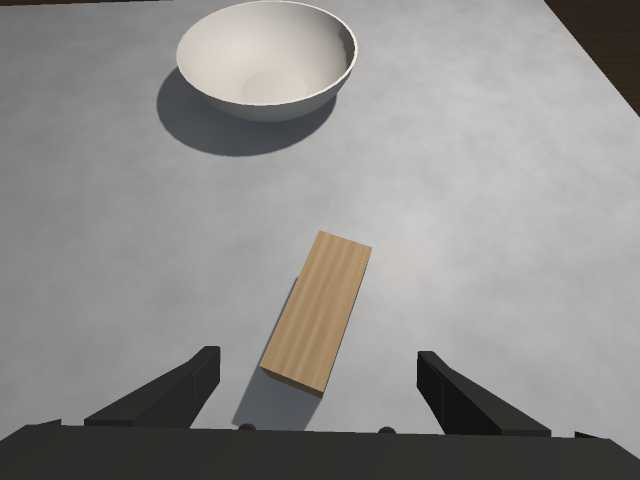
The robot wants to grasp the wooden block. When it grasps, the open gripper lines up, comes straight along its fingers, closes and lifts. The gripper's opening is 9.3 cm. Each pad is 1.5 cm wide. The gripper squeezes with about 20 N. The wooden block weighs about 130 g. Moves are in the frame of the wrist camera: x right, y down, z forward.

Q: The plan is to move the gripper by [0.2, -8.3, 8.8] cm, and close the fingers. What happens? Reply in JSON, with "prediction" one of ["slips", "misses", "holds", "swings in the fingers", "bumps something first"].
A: {"prediction": "misses"}
